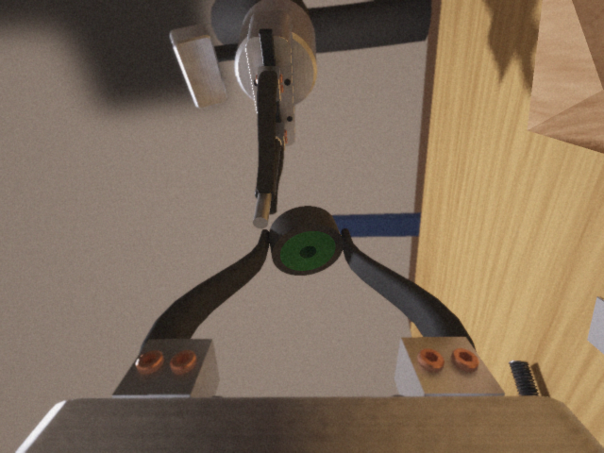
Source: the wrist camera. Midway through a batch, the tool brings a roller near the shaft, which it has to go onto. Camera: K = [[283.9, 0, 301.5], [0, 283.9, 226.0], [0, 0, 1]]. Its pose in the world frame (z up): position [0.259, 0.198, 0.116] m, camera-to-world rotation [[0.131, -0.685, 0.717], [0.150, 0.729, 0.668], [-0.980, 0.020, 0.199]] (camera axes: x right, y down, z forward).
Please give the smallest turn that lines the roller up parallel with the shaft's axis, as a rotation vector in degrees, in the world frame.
[0, 11, 1]

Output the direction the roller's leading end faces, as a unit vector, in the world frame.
[0.95, -0.02, 0.32]

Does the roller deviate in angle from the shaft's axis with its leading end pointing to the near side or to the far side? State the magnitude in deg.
far side, 2°

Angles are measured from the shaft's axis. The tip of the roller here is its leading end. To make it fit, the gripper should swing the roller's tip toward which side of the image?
Right

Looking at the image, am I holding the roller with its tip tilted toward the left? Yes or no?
Yes

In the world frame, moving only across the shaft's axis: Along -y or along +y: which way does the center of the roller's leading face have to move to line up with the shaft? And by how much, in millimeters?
-y, 5.4 mm
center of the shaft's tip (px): (260, 223)
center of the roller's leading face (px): (302, 232)
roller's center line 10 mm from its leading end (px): (306, 244)
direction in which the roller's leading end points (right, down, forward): [-0.19, -0.65, 0.73]
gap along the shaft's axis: 5.3 mm
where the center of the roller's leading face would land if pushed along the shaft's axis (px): (302, 225)
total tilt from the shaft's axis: 11°
